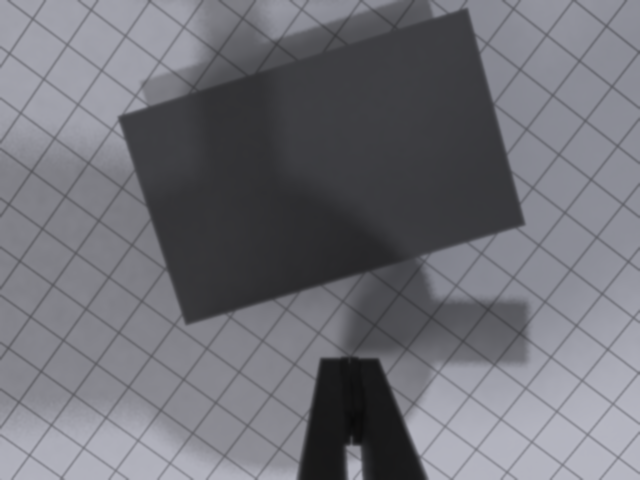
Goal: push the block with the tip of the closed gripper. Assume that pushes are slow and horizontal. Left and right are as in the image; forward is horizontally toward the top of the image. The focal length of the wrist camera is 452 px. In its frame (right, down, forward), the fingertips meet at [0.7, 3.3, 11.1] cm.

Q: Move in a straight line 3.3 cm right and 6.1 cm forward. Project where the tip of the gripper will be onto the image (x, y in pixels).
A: [491, 122]

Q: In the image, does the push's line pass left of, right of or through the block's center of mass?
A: Right of it

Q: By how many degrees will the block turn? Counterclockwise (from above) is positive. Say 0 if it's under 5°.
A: 30
